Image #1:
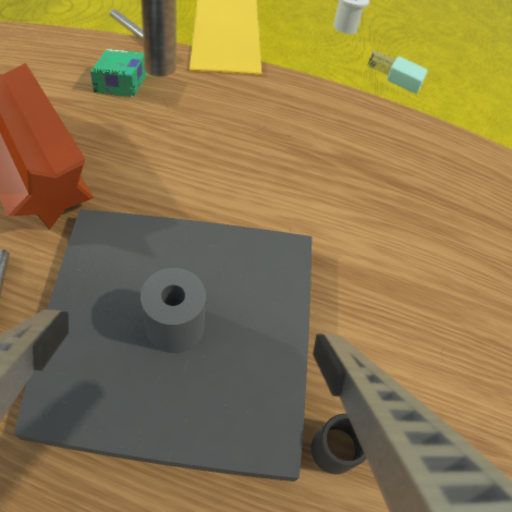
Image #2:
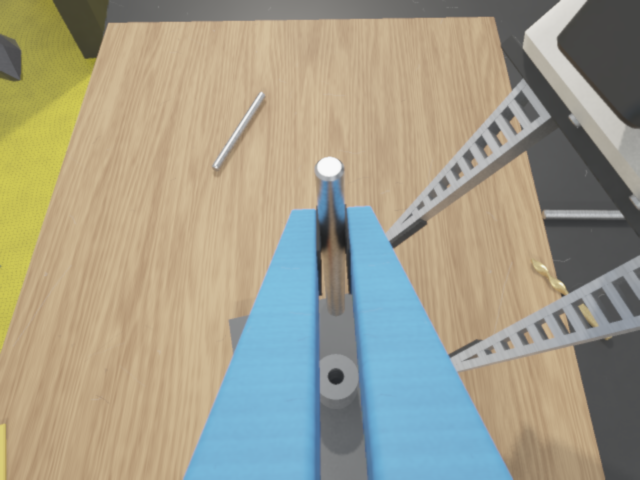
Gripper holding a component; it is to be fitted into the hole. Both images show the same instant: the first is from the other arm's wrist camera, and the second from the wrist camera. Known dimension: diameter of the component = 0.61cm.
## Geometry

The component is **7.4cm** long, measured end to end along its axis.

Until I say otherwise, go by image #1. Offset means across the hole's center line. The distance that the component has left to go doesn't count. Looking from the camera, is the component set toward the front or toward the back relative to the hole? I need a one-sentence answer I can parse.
It is set toward the front.

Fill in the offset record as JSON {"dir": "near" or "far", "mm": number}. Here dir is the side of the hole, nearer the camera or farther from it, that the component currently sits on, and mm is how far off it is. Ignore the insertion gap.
{"dir": "near", "mm": 1}

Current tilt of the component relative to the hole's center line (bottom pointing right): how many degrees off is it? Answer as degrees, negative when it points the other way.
-0.8
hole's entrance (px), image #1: (173, 295)
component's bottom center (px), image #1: (160, 70)
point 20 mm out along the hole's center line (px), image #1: (171, 262)
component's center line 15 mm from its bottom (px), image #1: (158, 3)
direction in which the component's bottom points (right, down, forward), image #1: [-0.02, 0.43, 0.90]
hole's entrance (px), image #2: (335, 376)
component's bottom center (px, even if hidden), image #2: (336, 308)
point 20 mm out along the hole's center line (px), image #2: (335, 365)
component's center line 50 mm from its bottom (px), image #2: (332, 229)
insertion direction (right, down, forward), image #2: [0.02, 0.48, 0.88]
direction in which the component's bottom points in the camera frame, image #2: [0.03, 0.49, 0.87]
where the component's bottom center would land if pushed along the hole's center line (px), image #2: (337, 376)
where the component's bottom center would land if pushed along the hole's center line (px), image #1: (172, 297)
